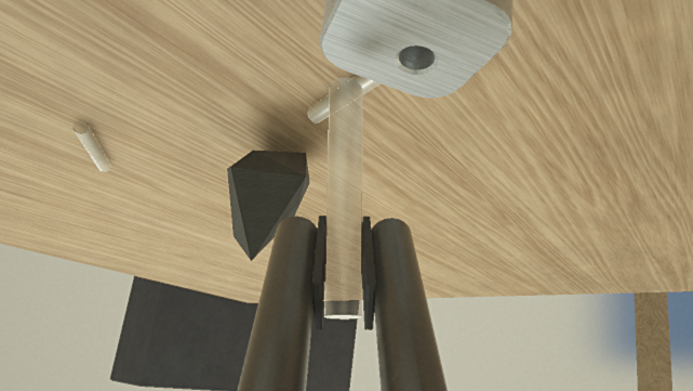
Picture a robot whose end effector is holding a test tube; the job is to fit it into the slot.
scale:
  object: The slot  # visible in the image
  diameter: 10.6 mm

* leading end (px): (346, 86)
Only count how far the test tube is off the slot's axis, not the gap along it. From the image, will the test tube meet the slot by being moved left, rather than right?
No
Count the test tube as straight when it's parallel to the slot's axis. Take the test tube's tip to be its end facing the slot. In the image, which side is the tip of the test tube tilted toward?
Left
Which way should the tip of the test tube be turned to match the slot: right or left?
Right
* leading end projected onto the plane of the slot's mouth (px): (350, 56)
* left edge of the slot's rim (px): (398, 58)
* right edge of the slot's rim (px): (434, 63)
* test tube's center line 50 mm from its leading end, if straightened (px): (323, 254)
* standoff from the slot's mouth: 10.1 mm
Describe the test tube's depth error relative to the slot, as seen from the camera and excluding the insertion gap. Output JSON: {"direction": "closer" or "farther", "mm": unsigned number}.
{"direction": "farther", "mm": 1.3}
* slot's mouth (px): (416, 60)
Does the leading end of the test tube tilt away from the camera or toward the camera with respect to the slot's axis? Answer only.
toward
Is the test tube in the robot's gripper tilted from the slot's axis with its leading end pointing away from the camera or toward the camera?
toward
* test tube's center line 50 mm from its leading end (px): (343, 256)
